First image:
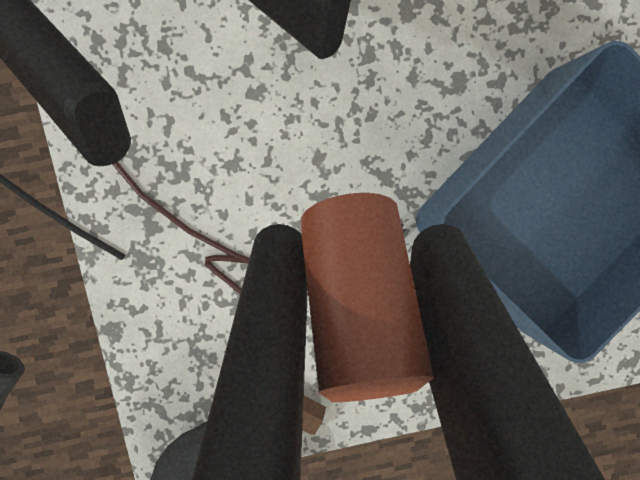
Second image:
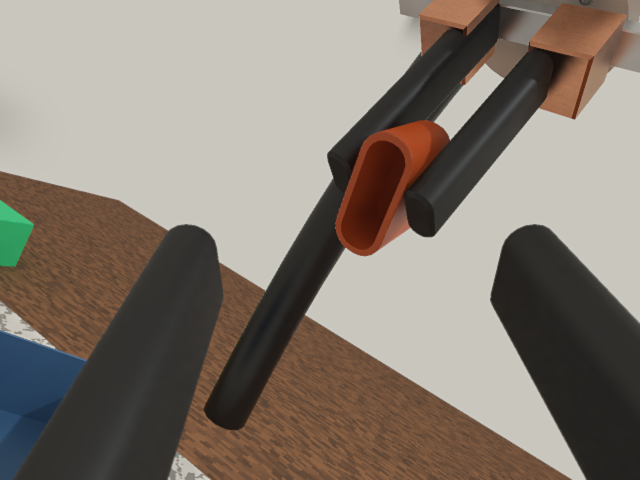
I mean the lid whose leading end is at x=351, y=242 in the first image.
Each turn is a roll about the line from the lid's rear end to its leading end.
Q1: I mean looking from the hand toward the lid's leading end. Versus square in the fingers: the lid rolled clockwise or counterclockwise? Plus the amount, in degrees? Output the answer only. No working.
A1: 6 degrees counterclockwise
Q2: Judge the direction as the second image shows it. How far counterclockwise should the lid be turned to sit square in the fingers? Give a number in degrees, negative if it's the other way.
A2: 6
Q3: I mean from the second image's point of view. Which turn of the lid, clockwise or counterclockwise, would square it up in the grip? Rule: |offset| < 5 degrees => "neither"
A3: counterclockwise
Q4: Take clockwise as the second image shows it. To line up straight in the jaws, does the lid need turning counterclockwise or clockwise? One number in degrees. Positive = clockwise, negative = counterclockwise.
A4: -6
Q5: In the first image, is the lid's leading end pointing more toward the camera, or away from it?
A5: away
